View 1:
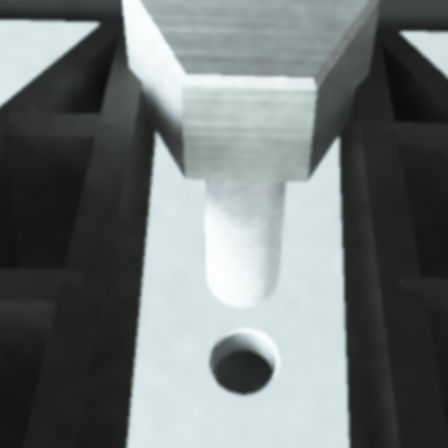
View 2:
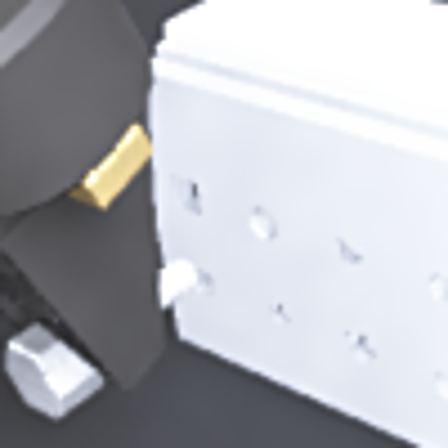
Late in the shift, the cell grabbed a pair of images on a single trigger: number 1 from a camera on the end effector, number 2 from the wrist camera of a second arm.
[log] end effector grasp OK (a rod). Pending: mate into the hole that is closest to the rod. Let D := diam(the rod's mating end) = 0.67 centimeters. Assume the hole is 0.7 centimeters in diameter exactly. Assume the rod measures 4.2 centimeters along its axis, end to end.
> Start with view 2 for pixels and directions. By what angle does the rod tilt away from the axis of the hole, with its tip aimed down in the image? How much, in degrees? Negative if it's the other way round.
-1
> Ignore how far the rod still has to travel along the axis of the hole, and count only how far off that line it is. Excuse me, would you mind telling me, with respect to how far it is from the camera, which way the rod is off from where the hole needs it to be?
Too near the camera
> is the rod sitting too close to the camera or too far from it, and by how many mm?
too close to the camera, 1 mm
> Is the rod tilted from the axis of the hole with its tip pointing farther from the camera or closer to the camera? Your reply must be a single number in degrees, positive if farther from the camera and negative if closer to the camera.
-1
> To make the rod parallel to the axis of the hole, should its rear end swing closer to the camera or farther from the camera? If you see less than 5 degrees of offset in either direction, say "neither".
neither
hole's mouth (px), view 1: (244, 361)
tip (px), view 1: (243, 273)
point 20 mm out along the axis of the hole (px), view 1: (246, 284)
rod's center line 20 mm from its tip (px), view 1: (246, 161)
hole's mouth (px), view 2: (263, 223)
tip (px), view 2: (185, 273)
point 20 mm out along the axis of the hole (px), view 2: (198, 266)
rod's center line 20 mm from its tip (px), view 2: (114, 322)
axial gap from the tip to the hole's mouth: 24 mm
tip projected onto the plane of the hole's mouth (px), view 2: (263, 221)
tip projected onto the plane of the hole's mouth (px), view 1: (241, 367)
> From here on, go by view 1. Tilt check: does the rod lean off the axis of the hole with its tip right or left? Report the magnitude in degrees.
0 degrees
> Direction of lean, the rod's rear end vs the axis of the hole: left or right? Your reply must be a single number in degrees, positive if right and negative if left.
0
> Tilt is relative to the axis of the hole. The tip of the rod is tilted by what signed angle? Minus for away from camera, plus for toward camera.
+2°
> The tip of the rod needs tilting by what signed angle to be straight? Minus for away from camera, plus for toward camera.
-2°
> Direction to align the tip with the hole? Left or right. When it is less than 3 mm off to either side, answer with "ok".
ok
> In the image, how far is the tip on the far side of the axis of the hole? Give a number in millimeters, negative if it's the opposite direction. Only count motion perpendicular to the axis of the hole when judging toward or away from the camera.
-1
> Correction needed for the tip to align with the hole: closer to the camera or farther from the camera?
farther
